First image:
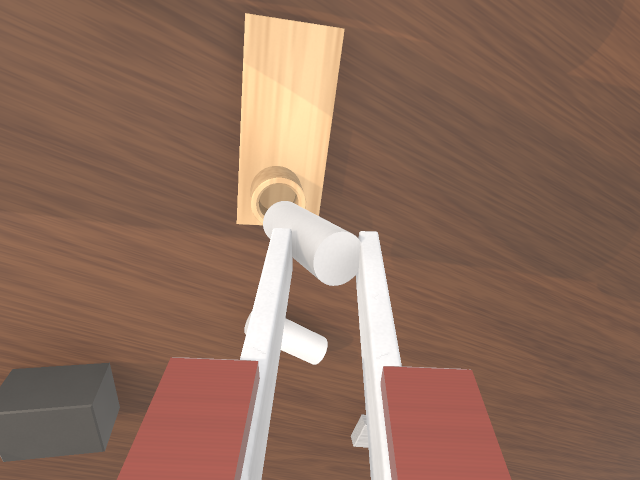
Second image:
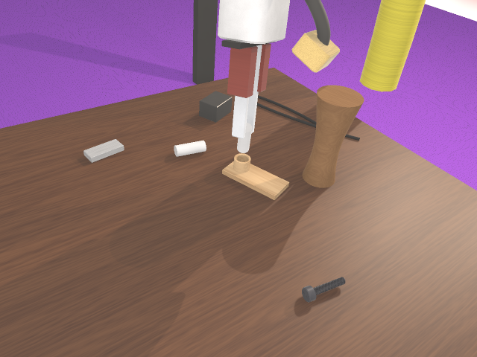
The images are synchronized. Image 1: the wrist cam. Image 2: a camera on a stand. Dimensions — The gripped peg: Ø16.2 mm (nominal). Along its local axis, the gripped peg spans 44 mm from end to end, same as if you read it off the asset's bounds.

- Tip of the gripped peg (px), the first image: (283, 221)
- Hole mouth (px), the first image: (279, 204)
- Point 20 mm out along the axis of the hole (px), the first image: (282, 224)
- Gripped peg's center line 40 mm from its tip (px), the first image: (333, 255)
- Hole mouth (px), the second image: (242, 158)
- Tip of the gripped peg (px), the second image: (243, 148)
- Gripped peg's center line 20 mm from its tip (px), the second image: (244, 139)
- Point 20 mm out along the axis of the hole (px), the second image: (243, 145)
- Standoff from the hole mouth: 16.3 mm
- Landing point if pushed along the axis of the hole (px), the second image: (241, 158)
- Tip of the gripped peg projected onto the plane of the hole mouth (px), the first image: (280, 205)
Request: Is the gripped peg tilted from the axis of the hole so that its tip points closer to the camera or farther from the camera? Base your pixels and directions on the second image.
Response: Farther
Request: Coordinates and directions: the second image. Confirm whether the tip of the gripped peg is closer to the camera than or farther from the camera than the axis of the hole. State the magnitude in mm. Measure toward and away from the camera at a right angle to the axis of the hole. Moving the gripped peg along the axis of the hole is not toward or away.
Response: Closer, 0.2 mm
